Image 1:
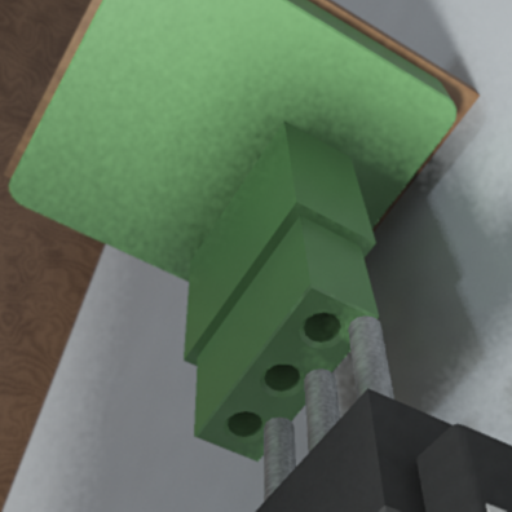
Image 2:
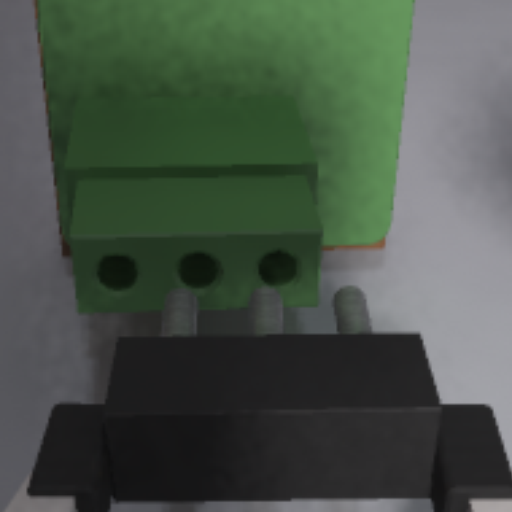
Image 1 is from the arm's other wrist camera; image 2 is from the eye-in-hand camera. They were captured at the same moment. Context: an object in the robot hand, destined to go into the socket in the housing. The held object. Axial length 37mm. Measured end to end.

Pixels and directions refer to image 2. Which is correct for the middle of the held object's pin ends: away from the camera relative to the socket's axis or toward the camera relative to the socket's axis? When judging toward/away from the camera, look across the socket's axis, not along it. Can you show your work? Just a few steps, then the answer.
Image 2: leading end at (265, 301), socket at (198, 273)
Image 1: leading end at (320, 380), socket at (282, 380)
Let g be the gap along the axis, d the offset away from image 2's camera, and s the offset to the right in image 2
s ≈ 9.1 mm
In image 2 it looks 4.7 mm out along the axis: 0.46 g + 0.89 d - 0.06 s = 4.7
In image 1 it looks 0.4 mm out along the axis: 0.67 g + 0.36 d - 0.65 s = 0.4
Solving: g = 8.7 mm, d = 1.4 mm
Final answer: away
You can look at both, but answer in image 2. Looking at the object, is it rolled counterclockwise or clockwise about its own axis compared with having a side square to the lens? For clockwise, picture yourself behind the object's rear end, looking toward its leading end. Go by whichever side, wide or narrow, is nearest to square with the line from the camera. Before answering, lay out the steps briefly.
Across its leading end, its midline runs from (166, 303) to (364, 300)
Square to the camera, that would run from (166, 306) to (364, 296)
So it's rolled about 2° clockwise
Final answer: clockwise
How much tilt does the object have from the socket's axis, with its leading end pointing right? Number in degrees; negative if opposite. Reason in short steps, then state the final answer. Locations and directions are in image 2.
Leading end at (265, 301)
30 mm back along its center line: (271, 424)
If it were straight, that would be at (289, 425)
The difference has a component of 17.8 px left
At about 8.45 px/mm, that's 17.8 / 8.45 = 2.1 mm
Its rear end leans asin(2.1 / 30) = 4° that way, so its leading end points right
Final answer: 4
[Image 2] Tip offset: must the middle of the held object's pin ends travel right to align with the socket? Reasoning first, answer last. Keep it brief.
Leading end at (265, 301), socket at (198, 273)
Gap along the axis ≈ 8.7 mm
Pushed straight in, it lands at (259, 273)
Its miss has a component of 60.8 px right
Scale that way ≈ 6.68 px/mm
Offset = 60.8 / 6.68 = 9.1 mm
Final answer: no
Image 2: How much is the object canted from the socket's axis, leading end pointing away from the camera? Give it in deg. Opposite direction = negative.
1
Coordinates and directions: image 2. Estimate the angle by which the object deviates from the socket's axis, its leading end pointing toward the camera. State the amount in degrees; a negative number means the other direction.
-1
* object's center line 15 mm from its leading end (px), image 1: (326, 461)
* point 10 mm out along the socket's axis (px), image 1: (286, 425)
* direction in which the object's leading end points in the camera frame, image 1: [0.00, -0.55, 0.83]
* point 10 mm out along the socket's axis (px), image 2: (201, 306)
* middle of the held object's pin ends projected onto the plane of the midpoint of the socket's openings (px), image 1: (314, 343)
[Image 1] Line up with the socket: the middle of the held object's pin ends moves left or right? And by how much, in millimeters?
5.9 mm left
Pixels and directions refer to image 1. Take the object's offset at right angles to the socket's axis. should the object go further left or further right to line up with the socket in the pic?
further left
